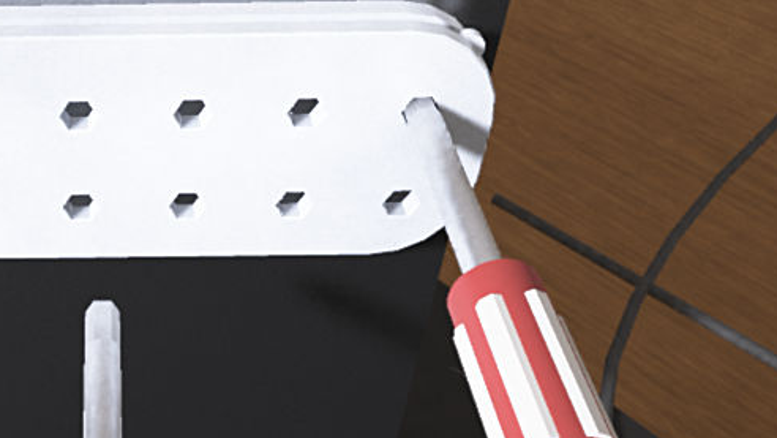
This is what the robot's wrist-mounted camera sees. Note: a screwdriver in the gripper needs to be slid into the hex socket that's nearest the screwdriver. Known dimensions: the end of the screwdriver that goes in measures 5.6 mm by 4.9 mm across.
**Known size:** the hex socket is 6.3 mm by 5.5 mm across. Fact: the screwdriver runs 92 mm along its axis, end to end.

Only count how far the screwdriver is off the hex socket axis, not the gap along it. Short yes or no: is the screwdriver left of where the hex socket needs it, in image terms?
No
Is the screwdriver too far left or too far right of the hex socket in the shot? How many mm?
Right, 3.7 mm
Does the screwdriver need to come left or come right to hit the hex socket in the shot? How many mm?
Left, 3.7 mm
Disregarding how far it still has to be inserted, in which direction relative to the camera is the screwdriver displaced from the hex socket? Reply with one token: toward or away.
away
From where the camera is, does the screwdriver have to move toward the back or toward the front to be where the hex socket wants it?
front
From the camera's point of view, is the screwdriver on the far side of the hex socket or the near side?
The far side
